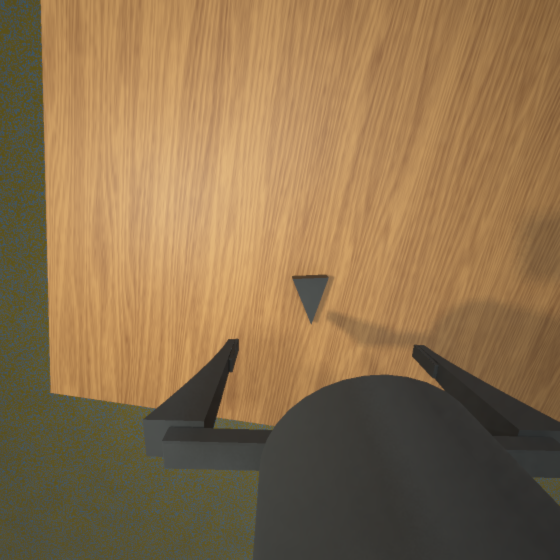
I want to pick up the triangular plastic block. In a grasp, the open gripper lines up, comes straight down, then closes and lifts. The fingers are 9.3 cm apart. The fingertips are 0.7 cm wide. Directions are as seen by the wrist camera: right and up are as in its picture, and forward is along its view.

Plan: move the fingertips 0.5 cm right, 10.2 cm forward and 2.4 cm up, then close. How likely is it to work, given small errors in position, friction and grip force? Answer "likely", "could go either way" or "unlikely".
could go either way

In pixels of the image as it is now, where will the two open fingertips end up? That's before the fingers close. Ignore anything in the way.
(261, 291) and (363, 295)

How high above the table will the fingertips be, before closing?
1.3 cm

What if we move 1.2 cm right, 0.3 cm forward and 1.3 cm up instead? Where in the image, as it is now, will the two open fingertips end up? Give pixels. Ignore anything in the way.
(260, 320) and (431, 325)

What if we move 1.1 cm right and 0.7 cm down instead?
(259, 356) and (432, 362)
